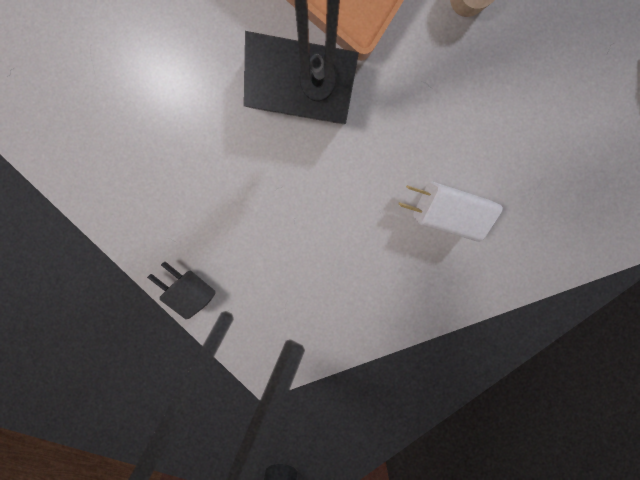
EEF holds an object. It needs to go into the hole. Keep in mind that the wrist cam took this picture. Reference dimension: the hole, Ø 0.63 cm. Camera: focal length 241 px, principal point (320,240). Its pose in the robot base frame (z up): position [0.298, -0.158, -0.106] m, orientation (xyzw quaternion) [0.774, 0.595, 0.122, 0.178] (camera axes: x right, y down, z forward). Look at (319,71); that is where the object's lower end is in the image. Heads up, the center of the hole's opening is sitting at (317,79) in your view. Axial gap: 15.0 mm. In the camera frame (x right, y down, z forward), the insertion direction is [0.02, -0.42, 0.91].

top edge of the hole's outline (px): (317,72)
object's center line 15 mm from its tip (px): (316,63)
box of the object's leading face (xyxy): [313, 63, 326, 79]
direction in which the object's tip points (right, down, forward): [0.08, -0.41, 0.91]
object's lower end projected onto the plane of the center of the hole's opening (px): (320,77)
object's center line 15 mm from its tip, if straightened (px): (318,63)

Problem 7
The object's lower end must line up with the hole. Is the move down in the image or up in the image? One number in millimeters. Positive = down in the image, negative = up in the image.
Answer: 0.8

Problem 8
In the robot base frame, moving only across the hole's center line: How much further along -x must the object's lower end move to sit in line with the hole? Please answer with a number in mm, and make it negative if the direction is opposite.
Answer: -0.4

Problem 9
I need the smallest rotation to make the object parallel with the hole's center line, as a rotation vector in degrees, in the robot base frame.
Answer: [-3, 1, 0]

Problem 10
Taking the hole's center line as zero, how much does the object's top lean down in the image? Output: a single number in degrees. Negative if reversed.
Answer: 0

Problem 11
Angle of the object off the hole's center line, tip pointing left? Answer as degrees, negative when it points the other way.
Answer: -3

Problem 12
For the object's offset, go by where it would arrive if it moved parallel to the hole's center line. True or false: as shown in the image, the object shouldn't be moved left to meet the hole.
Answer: False

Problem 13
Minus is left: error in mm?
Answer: 1.4 mm
